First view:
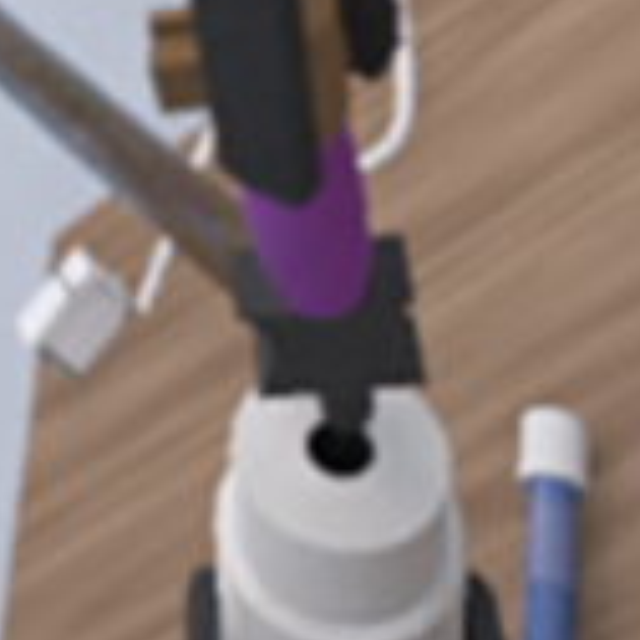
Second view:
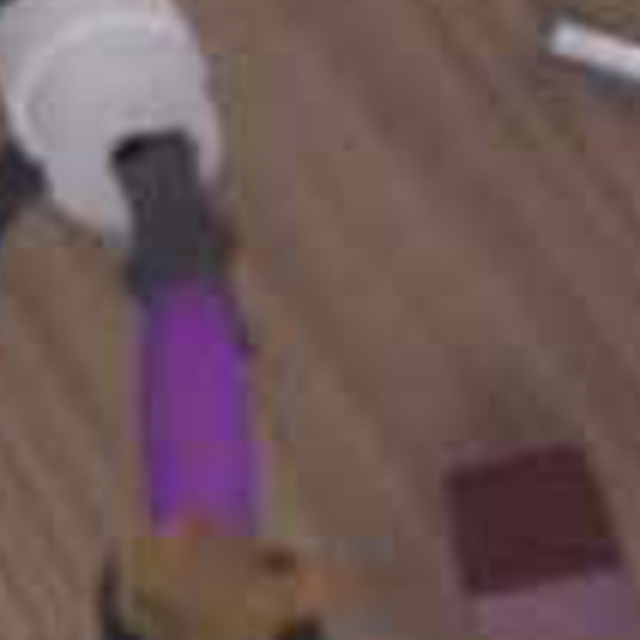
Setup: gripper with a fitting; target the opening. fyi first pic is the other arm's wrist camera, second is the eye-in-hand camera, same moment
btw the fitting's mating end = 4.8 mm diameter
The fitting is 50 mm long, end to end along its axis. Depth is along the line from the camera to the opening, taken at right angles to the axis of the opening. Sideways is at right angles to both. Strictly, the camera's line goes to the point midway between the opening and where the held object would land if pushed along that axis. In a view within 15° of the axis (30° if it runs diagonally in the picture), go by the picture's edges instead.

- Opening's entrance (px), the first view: (339, 447)
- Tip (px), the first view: (347, 404)
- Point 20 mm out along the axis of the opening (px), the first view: (340, 251)
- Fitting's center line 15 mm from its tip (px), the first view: (326, 303)
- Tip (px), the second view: (172, 146)
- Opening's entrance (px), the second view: (135, 155)
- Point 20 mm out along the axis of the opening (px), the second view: (211, 327)
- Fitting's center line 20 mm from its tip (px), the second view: (186, 325)
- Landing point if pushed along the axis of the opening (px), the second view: (170, 140)
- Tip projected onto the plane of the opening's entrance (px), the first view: (347, 411)
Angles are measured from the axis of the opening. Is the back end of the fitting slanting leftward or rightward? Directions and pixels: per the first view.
It slants leftward.
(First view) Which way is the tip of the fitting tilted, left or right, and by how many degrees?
Right, 6 degrees
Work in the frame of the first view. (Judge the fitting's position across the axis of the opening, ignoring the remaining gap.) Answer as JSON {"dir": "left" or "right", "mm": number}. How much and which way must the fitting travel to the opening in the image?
{"dir": "left", "mm": 0.6}
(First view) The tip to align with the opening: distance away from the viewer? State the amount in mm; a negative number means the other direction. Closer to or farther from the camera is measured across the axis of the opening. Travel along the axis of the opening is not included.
-3.6
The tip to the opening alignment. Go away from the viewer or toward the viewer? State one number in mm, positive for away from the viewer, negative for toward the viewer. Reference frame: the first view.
-3.6
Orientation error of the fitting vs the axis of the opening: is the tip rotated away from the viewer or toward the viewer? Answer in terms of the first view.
Away
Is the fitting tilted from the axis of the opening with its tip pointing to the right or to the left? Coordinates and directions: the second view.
Right
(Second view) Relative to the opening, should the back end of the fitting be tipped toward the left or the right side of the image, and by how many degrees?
Toward the right side, 16 degrees
